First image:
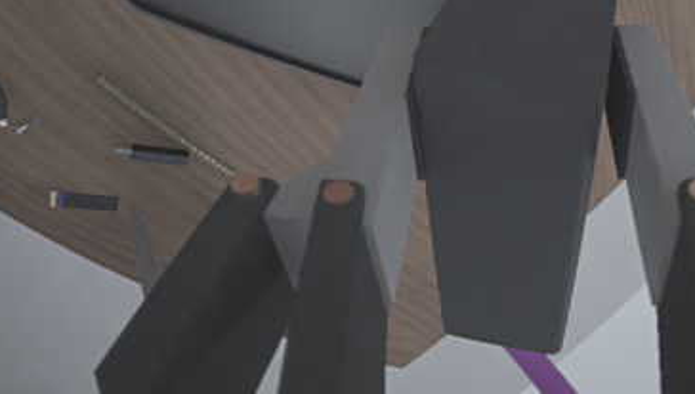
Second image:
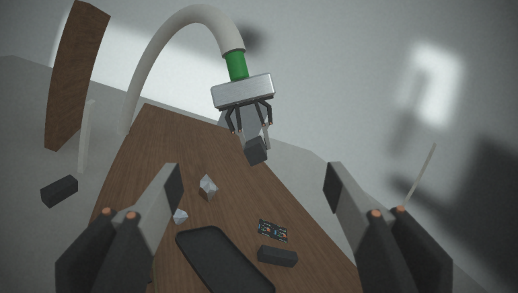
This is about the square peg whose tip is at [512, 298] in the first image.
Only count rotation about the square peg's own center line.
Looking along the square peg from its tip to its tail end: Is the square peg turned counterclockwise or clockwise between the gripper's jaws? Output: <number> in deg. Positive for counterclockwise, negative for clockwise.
+12
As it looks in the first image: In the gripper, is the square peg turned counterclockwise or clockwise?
clockwise
